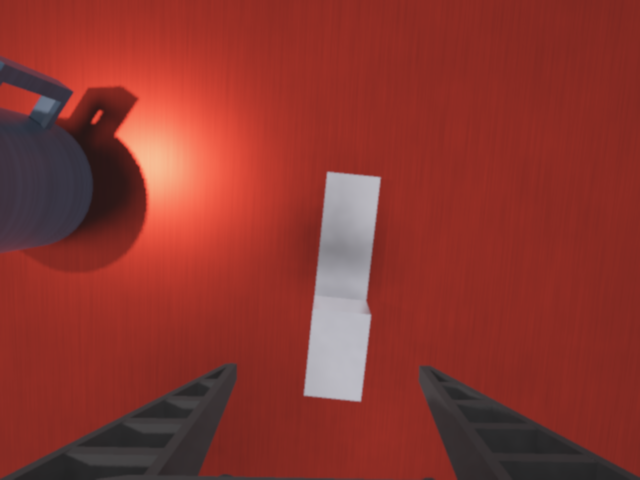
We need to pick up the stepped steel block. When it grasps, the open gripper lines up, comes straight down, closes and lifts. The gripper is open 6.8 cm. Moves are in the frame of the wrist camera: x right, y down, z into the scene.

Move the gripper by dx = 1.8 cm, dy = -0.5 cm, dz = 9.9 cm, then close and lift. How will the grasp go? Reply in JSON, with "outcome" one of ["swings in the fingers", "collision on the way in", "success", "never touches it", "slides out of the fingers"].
{"outcome": "success"}
